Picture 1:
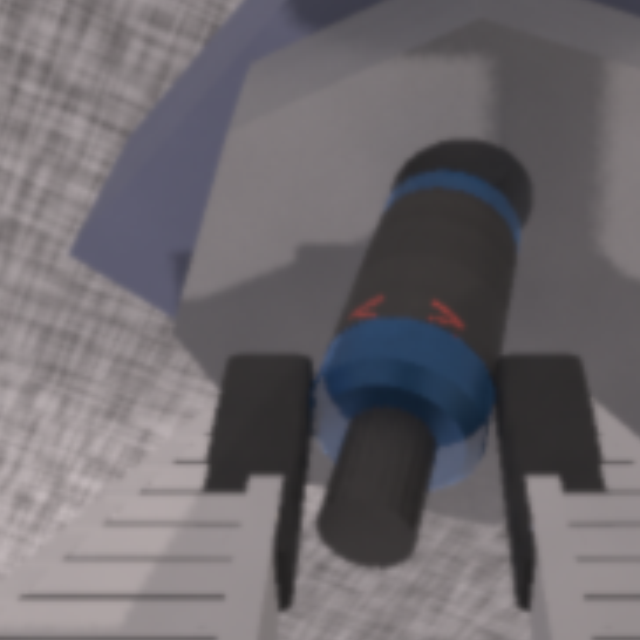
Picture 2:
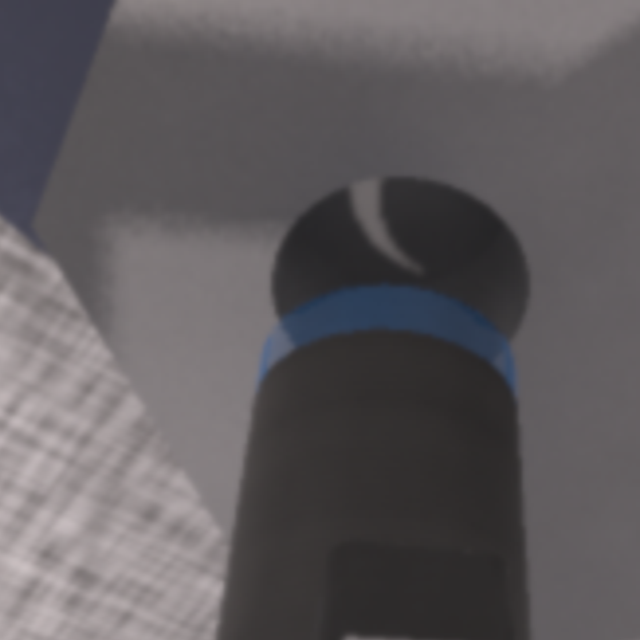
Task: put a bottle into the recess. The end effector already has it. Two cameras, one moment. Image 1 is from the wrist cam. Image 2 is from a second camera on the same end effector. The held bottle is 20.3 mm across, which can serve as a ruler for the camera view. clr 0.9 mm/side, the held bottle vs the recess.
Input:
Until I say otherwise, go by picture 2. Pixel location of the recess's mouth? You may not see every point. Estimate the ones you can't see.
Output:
(401, 292)
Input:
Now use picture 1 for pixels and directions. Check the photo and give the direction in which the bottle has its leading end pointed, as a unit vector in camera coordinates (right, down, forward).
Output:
[0.20, -0.49, 0.85]
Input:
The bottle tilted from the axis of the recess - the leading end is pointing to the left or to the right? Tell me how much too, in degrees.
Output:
Right, 11.5 deg
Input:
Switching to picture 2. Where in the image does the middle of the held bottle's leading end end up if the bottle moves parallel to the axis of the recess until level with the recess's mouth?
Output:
(390, 308)
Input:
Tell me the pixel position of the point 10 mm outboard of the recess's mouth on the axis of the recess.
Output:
(401, 363)
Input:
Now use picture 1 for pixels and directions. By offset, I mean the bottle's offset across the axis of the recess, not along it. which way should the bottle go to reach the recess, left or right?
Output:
right
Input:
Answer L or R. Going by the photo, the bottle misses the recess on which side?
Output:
L
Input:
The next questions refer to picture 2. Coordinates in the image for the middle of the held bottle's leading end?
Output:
(390, 356)
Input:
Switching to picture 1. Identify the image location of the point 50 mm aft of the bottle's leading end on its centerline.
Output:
(374, 500)
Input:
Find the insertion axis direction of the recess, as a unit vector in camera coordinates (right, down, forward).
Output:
[0.00, -0.50, 0.86]
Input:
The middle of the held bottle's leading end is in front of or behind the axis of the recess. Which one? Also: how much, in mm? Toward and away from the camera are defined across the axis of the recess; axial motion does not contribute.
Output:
In front, 0.9 mm
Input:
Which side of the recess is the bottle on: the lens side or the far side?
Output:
the lens side
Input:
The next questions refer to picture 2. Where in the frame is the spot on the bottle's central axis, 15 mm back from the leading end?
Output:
(382, 513)
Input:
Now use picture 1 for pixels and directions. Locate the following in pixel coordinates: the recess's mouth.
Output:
(461, 200)
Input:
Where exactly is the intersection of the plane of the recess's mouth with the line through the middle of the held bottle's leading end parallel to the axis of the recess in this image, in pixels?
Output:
(450, 197)
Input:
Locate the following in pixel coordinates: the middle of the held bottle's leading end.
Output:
(452, 223)
